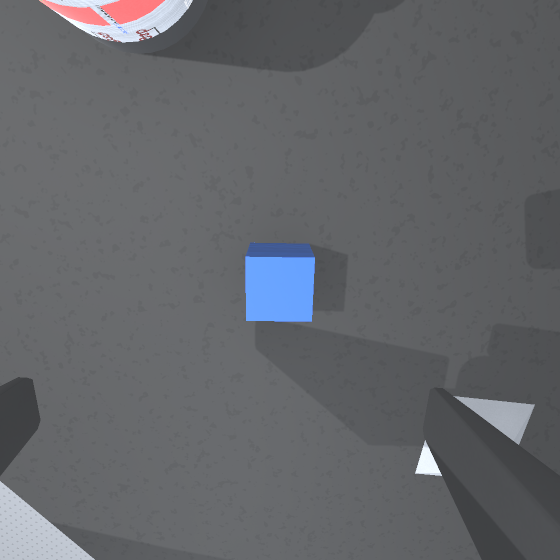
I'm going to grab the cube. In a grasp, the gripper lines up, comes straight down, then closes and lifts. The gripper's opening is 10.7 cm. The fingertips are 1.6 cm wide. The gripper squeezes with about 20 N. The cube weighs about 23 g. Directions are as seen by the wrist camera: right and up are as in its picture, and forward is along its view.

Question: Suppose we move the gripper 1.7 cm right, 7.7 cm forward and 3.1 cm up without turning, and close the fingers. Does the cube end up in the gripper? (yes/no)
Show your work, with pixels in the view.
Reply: Open fingertips: (179, 283) and (397, 290)
Their height above the table: 0.9 cm
Way in: clear.
The fingers overlap it by 2.0 cm from their tips.
Width at the pads: 2.9 cm
Once gripped, the pads press on it head-on.
Weight: about 23 g
Center of mass: (279, 280), 0.5 cm horizontally from the middle of where it's gripped
The pads can hold that.
Answer: yes

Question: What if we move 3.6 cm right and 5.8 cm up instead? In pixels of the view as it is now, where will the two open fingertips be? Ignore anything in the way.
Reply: (168, 187) and (555, 201)

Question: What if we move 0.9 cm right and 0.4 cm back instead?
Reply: (60, 404) and (464, 414)

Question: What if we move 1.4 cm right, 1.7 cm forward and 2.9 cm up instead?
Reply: (116, 291) and (447, 300)

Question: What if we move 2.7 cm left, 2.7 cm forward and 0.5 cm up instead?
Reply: (13, 359) and (319, 367)

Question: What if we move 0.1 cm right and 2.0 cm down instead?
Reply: (41, 472) and (430, 480)

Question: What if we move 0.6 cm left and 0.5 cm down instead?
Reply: (15, 418) and (405, 427)

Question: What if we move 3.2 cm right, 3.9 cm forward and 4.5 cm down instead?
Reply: (190, 483) and (468, 489)

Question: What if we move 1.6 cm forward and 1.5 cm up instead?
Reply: (70, 335) and (406, 344)
